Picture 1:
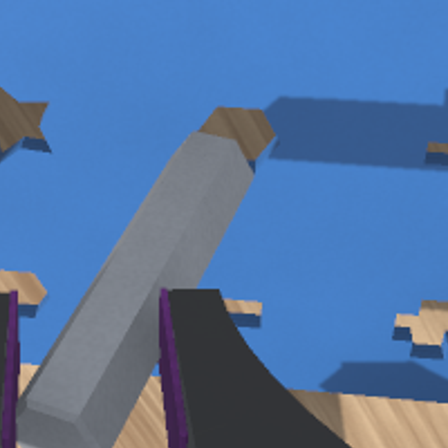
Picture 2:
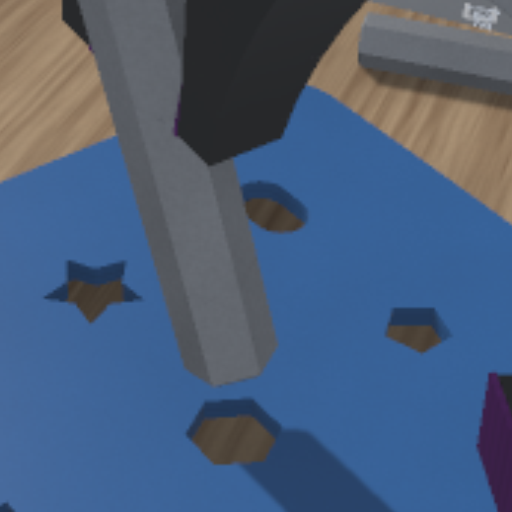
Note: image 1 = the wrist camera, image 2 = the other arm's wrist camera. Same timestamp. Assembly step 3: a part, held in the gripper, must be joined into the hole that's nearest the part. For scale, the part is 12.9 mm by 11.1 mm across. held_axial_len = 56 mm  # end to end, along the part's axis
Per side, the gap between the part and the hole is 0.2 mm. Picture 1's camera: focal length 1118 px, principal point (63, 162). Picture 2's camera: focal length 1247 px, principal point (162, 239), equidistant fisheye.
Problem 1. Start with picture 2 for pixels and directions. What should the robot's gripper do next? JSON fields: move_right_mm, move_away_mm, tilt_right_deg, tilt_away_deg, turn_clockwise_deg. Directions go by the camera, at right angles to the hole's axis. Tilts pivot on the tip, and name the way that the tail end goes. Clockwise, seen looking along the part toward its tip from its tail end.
{"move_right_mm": 0.7, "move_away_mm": -3.7, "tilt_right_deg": 14, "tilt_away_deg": -10, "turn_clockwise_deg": 1}
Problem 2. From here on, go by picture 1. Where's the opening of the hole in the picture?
(236, 140)
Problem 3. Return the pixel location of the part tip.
(214, 163)
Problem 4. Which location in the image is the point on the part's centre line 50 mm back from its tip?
(73, 406)
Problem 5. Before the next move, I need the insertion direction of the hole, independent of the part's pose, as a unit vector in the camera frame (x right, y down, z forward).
[0.14, -0.54, 0.83]
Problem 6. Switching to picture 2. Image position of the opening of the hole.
(233, 430)
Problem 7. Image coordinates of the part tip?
(232, 361)
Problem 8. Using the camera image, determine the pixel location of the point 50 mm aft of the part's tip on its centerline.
(139, 11)
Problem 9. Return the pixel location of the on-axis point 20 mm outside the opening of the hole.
(239, 326)
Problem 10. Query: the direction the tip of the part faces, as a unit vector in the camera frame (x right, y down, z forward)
[0.24, 0.85, 0.47]
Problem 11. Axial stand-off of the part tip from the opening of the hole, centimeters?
0.99 cm
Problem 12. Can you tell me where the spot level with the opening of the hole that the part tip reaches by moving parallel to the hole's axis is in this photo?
(229, 410)
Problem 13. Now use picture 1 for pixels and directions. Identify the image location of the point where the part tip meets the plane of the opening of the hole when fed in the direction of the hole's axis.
(215, 129)
